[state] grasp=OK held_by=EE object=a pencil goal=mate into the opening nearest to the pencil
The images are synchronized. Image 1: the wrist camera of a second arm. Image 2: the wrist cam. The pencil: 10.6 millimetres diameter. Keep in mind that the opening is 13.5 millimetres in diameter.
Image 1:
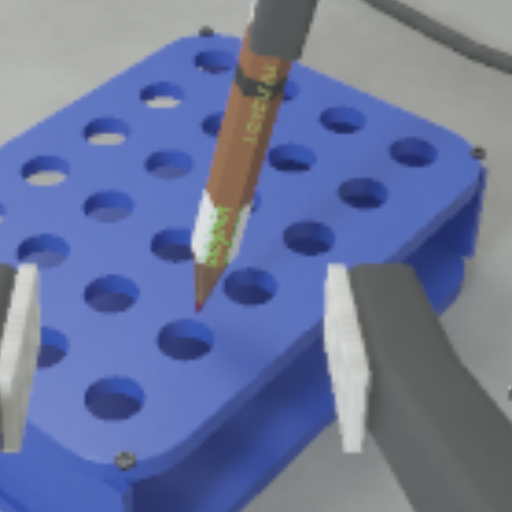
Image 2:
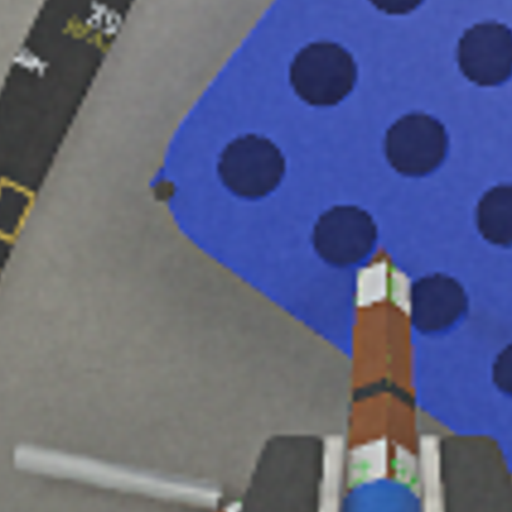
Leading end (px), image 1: (197, 312)
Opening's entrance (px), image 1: (185, 339)
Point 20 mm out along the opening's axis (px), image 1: (184, 274)
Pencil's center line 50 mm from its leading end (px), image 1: (239, 155)
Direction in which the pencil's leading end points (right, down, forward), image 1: [-0.17, 0.74, 0.65]
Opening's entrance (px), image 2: (345, 237)
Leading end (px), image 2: (381, 249)
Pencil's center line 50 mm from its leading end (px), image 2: (381, 354)
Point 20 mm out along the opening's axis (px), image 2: (350, 253)
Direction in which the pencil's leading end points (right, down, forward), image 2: [0.00, -0.41, 0.91]
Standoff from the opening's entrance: 1.9 mm
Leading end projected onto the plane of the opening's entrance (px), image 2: (380, 248)
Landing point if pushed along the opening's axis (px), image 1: (197, 318)
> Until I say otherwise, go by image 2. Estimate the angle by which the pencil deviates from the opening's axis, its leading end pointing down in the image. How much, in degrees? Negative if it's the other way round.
-11
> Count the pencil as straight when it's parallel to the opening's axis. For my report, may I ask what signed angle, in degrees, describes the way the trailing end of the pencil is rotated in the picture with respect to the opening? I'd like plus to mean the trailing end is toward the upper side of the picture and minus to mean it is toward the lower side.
-11°
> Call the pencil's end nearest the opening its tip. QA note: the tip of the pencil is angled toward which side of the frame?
Right
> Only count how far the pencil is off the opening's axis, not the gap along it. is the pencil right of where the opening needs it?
yes
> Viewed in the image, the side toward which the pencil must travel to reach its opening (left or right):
Left
